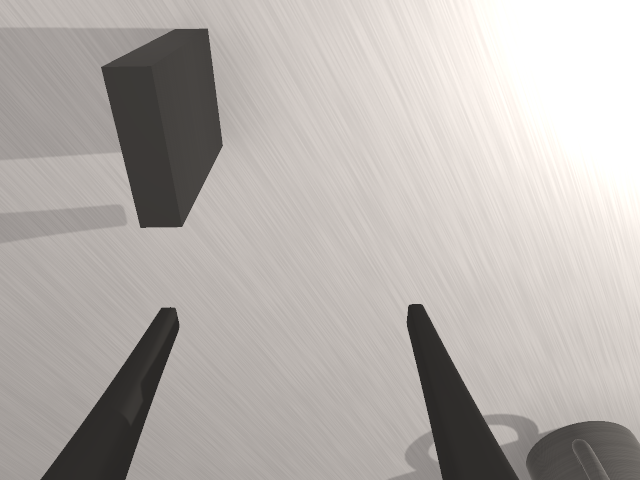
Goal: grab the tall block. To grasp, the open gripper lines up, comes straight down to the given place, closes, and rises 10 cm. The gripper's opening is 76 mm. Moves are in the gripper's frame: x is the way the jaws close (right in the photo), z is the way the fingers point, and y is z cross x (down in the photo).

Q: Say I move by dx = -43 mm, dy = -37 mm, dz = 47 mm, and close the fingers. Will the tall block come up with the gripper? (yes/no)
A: yes

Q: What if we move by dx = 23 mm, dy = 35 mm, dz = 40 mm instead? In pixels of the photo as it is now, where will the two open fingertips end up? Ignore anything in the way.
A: [267, 318] and [438, 315]

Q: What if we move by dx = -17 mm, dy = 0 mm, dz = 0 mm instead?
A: [125, 317] and [355, 314]

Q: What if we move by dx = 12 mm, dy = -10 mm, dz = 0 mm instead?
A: [208, 292] and [446, 289]

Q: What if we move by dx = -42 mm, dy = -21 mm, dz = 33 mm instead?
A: [77, 216] and [283, 213]
